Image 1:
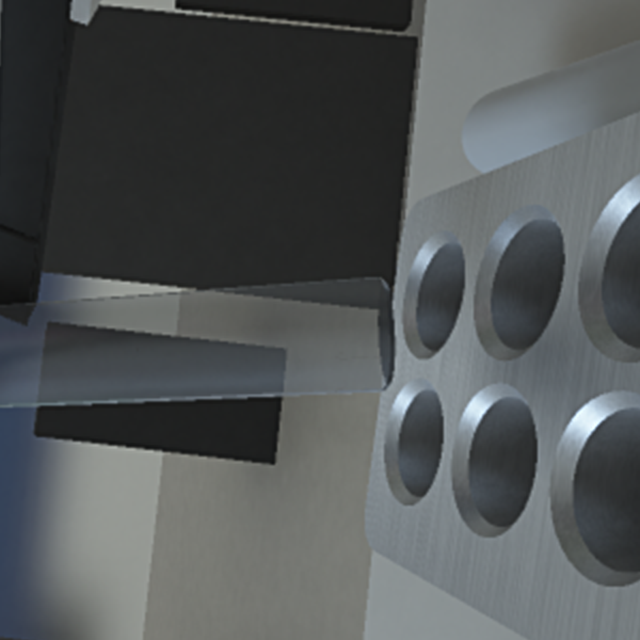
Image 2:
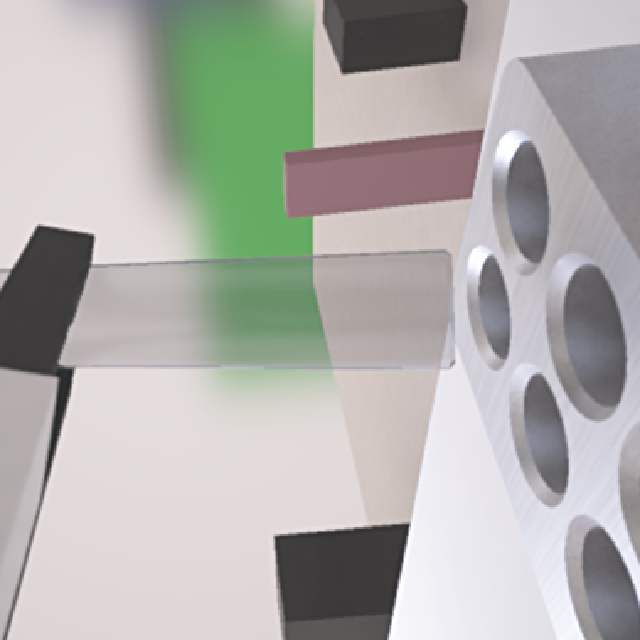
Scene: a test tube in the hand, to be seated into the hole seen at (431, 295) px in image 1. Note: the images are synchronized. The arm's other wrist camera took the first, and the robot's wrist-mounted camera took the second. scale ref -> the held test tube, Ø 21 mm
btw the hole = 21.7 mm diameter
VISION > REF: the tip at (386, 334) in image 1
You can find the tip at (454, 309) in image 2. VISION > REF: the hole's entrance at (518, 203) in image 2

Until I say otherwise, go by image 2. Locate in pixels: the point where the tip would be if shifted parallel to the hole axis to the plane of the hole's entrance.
(533, 301)
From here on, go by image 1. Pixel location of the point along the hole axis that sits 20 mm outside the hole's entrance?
(330, 284)
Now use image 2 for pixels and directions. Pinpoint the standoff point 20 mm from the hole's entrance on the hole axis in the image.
(403, 216)
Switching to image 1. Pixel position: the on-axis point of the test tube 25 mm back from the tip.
(244, 342)
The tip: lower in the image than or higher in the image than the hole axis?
Lower
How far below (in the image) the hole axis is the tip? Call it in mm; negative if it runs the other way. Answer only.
8.1
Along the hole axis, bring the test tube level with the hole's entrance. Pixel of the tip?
(461, 342)
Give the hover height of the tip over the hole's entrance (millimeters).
13.7 mm
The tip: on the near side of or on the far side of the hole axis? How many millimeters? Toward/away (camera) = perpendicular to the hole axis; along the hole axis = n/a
Near side, 15.3 mm
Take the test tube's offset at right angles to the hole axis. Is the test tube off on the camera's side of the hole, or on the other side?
the camera's side
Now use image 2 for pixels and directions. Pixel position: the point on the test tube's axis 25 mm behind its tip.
(310, 312)
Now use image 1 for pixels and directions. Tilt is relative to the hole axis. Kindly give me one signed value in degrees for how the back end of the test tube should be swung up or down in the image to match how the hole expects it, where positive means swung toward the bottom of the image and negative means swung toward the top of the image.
-11°
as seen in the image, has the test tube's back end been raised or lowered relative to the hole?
it's been lowered.
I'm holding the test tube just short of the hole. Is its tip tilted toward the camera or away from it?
Toward the camera.
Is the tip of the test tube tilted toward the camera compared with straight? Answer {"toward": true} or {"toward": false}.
{"toward": true}
